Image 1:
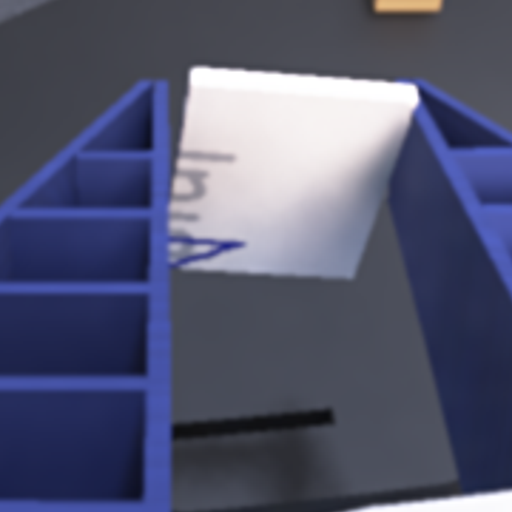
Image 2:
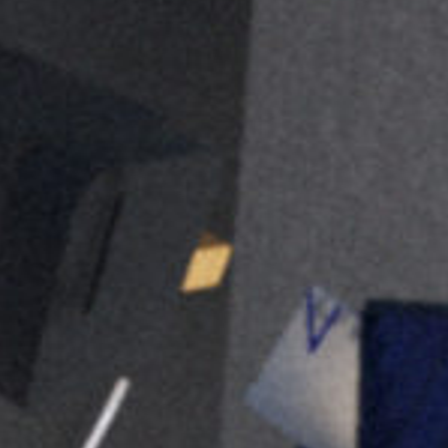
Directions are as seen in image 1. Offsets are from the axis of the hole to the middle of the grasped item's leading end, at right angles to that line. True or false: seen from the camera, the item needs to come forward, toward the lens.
True
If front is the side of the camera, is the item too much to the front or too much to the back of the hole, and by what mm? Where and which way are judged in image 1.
Too much to the back, 1.1 mm.
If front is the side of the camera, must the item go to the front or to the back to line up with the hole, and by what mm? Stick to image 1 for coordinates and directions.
To the front, 1.1 mm.
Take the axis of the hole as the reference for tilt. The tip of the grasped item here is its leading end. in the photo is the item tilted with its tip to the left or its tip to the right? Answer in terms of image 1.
left
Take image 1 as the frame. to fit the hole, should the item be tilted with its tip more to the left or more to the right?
right
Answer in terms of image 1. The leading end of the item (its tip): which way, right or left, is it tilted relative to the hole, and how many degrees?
Left, 7.9°
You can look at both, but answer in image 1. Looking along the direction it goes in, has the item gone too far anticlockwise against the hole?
No
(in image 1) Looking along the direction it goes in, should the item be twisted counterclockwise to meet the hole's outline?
Yes.
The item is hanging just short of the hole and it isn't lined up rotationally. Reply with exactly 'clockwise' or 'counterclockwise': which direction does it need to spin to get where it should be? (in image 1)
counterclockwise
